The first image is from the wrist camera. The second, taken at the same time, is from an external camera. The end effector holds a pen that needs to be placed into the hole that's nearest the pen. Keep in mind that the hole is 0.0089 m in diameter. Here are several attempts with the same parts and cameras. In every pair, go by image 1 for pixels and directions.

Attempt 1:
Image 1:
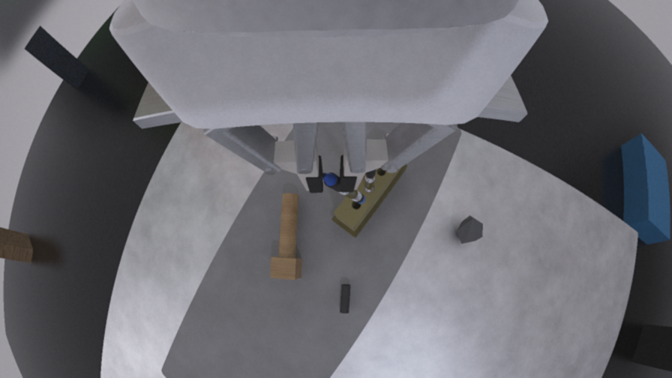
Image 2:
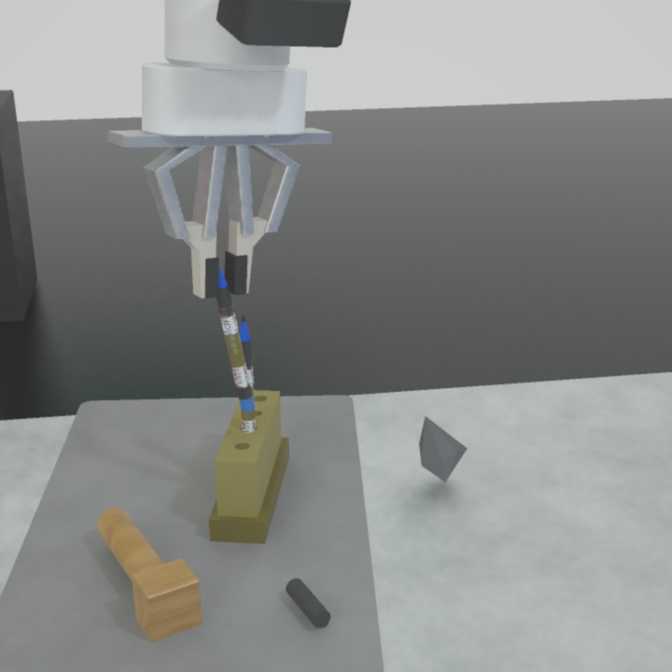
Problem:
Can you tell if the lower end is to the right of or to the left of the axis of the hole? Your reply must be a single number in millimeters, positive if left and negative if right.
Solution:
-4.9
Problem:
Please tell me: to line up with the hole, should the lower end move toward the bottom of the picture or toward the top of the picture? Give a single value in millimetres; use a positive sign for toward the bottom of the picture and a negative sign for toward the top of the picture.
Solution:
-0.2
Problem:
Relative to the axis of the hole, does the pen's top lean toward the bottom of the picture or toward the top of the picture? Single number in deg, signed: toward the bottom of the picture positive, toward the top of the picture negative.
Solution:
5

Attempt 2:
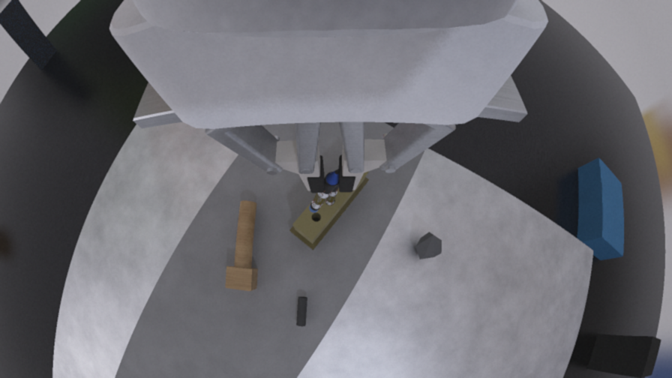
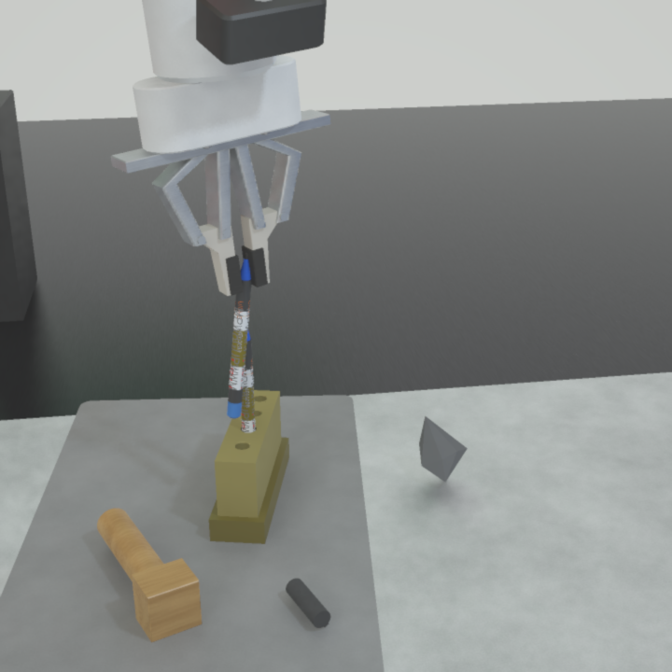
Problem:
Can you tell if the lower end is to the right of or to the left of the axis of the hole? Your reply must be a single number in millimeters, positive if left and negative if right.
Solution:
2.6
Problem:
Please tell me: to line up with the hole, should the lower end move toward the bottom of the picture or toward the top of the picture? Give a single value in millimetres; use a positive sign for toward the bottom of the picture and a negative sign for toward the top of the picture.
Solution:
4.2
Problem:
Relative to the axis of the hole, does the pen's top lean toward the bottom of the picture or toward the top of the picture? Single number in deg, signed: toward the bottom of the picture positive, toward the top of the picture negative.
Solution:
2

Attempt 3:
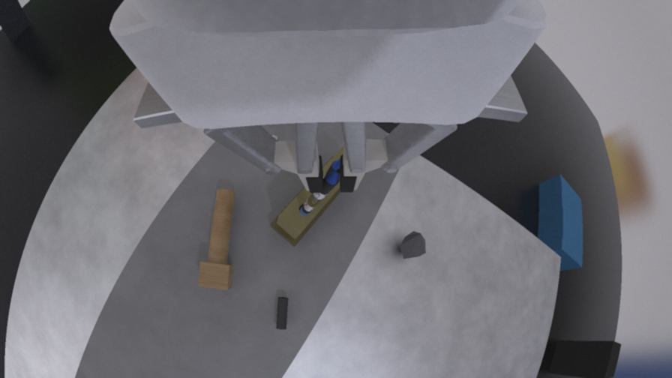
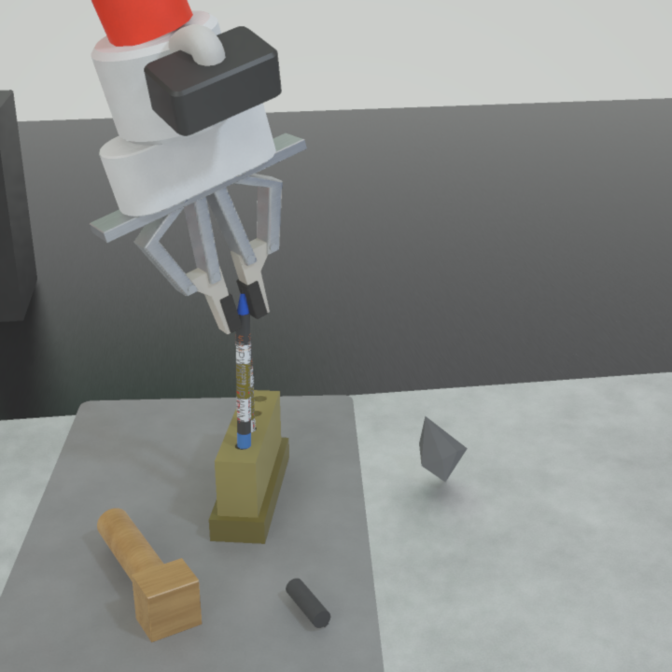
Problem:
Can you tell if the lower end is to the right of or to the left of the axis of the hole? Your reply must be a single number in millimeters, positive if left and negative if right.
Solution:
-0.1
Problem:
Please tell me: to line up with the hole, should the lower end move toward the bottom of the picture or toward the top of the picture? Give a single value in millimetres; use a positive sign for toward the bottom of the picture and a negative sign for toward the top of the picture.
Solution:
-2.1
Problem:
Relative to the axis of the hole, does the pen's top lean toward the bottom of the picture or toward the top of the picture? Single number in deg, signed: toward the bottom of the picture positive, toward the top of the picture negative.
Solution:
1

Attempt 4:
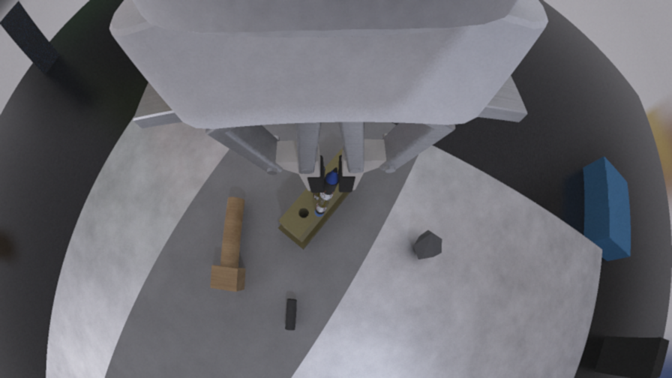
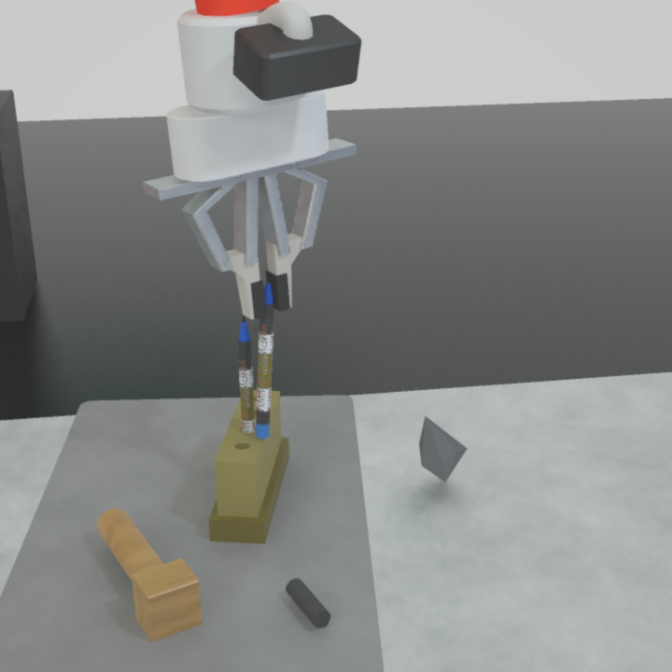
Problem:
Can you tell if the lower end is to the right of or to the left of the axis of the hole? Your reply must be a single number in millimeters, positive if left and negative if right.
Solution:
-13.5
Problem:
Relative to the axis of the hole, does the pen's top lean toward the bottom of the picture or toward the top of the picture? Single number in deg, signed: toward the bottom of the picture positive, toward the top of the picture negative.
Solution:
0
